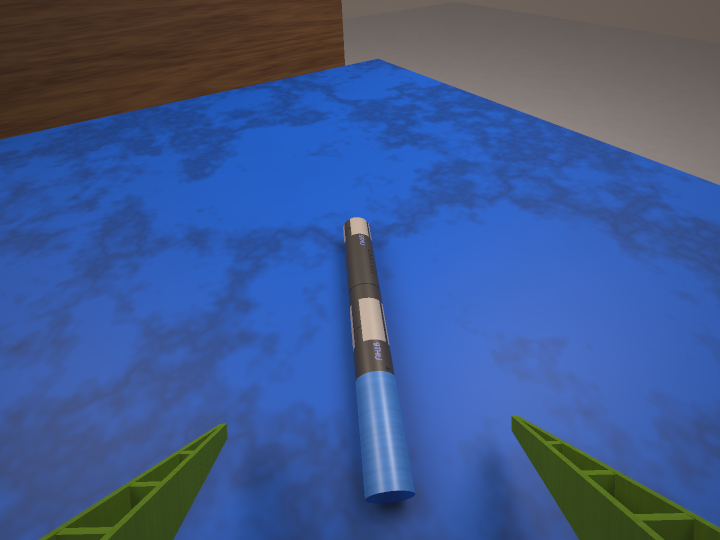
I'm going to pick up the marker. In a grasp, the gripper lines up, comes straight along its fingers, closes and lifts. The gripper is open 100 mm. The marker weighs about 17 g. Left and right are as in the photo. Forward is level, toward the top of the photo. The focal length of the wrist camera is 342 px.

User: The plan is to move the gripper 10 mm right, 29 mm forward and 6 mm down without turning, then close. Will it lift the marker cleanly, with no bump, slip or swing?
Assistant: Yes.

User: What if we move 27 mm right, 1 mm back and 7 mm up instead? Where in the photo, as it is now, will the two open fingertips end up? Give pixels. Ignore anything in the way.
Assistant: (299, 425) and (599, 416)

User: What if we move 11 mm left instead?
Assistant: (196, 431) and (480, 423)
